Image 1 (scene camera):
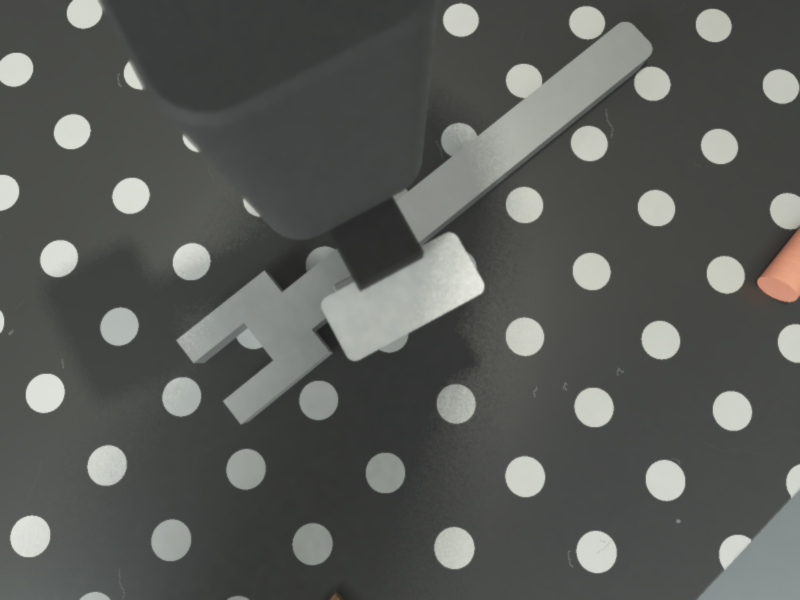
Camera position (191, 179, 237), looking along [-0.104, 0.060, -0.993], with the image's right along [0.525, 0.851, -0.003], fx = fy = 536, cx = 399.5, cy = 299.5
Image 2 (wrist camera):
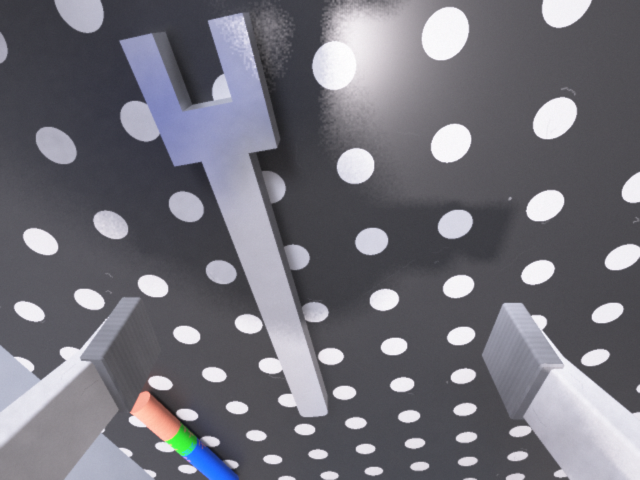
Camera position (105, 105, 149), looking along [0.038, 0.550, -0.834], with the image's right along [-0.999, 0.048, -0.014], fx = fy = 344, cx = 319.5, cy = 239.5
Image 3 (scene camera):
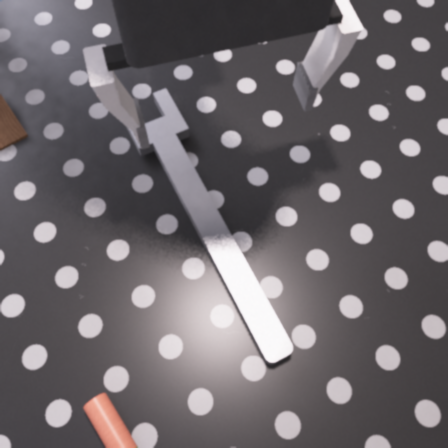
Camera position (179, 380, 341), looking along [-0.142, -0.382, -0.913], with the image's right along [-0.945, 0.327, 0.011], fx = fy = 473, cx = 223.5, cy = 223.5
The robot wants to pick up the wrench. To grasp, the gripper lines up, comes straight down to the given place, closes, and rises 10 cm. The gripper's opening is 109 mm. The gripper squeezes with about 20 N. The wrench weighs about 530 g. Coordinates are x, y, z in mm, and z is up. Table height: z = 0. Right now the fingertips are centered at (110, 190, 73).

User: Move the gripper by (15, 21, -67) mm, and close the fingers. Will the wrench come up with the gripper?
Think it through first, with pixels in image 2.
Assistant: Open fingertips: (190, 256) and (400, 259)
Their height above the table: 5 mm
Way in: clear.
The fingers overlap it by 7 mm from their tips.
Width at the pads: 22 mm
Once gripped, the pads press on it head-on.
Weight: about 530 g
Center of mass: (267, 268), 7 mm horizontally from the middle of where it's gripped
The pads can hold that.
Answer: Yes
